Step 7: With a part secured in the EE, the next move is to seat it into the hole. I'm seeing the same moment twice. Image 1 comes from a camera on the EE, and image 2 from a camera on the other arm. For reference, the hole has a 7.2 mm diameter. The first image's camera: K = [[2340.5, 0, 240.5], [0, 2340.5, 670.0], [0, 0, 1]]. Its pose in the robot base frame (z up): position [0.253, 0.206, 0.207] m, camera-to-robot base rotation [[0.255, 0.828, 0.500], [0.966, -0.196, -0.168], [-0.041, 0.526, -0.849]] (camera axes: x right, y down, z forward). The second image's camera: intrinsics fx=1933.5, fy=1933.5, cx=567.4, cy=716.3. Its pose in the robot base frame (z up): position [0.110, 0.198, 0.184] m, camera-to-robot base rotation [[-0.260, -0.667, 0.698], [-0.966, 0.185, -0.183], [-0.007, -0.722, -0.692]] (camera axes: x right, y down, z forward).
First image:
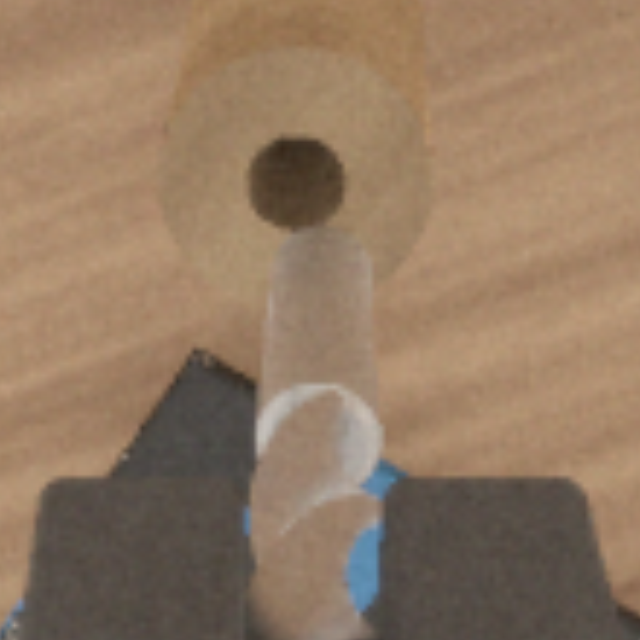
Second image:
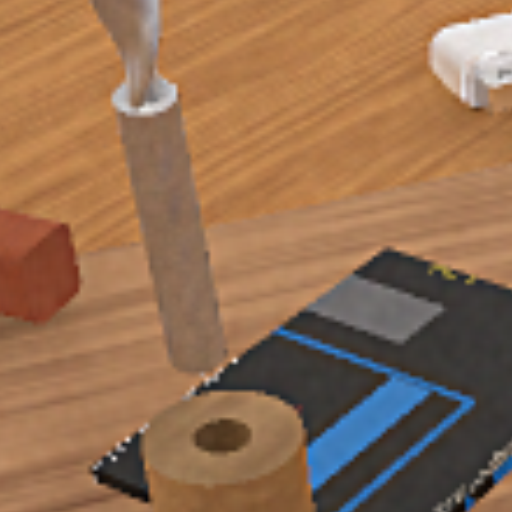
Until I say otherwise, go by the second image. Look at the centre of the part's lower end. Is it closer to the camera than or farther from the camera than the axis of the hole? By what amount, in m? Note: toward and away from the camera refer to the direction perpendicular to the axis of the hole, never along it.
0.0033 m farther

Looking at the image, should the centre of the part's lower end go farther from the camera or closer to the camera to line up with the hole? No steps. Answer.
Closer

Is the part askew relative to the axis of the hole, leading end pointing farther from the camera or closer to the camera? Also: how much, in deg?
6.9 deg farther

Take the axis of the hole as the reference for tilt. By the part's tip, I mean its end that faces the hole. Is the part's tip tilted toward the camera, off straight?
No.

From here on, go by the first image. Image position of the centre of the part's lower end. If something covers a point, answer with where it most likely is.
(321, 271)

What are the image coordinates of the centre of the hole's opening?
(295, 183)

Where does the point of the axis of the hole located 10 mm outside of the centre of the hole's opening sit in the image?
(292, 235)

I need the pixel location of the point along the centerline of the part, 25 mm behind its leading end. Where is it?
(319, 382)

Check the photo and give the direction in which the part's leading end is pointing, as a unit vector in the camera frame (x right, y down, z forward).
[0.04, -0.42, 0.91]

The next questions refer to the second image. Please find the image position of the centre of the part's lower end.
(199, 359)

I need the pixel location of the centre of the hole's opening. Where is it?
(222, 436)

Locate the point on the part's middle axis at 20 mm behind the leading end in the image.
(170, 221)

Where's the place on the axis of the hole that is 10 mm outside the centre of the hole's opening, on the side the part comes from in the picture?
(211, 367)

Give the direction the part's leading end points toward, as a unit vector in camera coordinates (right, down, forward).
[0.01, 0.63, 0.78]

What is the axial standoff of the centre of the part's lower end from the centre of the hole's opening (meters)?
0.0092

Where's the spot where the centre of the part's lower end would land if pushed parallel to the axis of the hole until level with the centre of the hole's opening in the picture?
(209, 422)

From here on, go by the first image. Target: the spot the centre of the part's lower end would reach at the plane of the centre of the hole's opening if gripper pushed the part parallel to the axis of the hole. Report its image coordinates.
(322, 223)
